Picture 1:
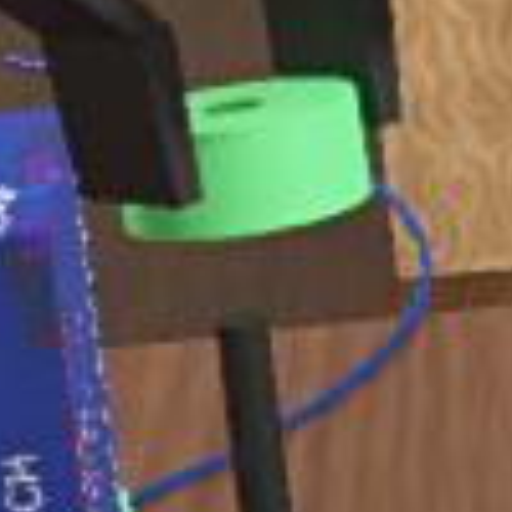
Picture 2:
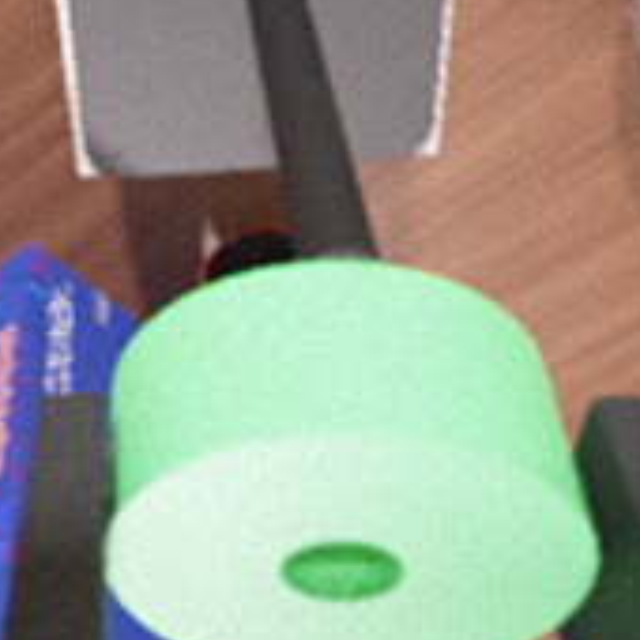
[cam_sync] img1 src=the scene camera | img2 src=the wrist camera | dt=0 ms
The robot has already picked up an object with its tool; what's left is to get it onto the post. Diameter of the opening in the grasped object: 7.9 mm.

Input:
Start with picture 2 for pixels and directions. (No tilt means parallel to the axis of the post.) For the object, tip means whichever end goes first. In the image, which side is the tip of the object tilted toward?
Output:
Right

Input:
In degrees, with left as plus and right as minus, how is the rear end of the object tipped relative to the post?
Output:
+3.6°

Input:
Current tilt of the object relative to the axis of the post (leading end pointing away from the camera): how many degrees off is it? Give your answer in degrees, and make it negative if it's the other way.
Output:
-4.9

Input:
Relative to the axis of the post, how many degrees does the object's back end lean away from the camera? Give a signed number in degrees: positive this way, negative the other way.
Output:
4.9

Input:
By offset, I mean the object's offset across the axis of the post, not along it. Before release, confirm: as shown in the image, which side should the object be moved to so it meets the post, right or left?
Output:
Right

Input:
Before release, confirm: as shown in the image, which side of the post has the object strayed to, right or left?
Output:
Left
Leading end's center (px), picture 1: [249, 210]
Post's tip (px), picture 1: [240, 319]
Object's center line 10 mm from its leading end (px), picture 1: [237, 132]
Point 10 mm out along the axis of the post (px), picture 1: [231, 243]
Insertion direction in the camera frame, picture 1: [0.07, 0.96, 0.27]
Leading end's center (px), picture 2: [321, 402]
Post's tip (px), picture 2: [343, 280]
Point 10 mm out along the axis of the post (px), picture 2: [364, 371]
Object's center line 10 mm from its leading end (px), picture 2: [335, 525]
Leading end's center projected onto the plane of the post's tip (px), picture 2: [297, 280]
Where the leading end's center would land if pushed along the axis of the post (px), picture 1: [262, 310]

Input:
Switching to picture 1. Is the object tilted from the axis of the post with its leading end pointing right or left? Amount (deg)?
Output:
2.1° right
